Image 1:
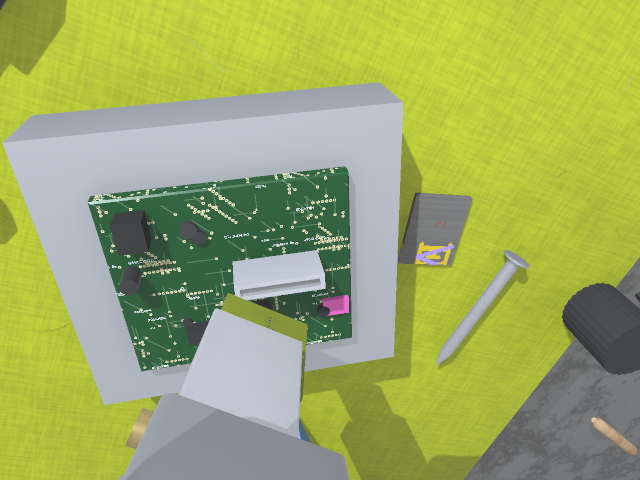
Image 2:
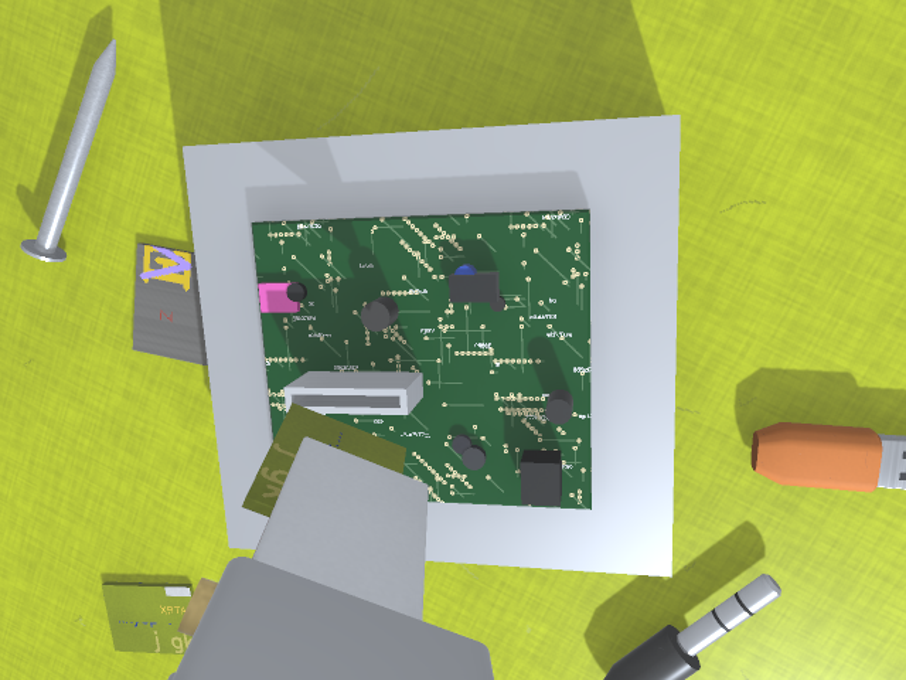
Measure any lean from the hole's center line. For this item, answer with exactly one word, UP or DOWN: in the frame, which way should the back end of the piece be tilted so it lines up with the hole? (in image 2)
UP
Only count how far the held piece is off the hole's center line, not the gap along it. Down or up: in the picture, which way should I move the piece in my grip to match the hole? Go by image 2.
up
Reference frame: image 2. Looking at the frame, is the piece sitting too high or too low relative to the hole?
Too low
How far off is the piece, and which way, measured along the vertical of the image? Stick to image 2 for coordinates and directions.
2 mm toward the bottom
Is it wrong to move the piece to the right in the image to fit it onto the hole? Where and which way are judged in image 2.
Yes
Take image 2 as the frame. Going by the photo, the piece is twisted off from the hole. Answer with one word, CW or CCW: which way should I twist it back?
CCW
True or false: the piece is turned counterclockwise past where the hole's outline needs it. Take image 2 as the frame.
False
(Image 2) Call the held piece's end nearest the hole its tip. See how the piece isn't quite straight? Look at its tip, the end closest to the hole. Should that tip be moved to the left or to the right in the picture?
Right
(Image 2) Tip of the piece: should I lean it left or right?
Right.
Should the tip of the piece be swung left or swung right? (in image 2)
It should be swung right.
